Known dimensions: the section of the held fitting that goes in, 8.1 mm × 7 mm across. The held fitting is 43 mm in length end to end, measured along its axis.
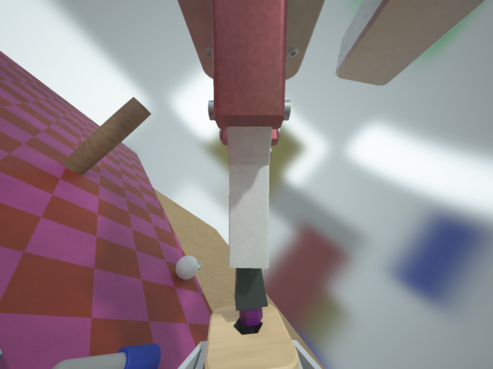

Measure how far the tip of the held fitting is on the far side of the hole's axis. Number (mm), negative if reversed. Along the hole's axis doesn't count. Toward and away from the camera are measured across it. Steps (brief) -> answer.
Tip at (251, 319), hole at (248, 324)
Gap along the axis ≈ 0.3 mm
Pushed straight in, it lands at (251, 320)
Its miss has a component of 4.1 px to the far side
Scale that way ≈ 1.96 px/mm
Offset = 4.1 / 1.96 = 2.1 mm
=> 2.1
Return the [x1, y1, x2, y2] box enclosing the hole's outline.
[234, 316, 261, 333]
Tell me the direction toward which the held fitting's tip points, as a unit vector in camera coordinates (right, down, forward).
[0.07, 0.99, -0.12]
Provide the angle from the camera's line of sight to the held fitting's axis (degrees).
60°
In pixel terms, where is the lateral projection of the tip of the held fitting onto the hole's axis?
(248, 323)
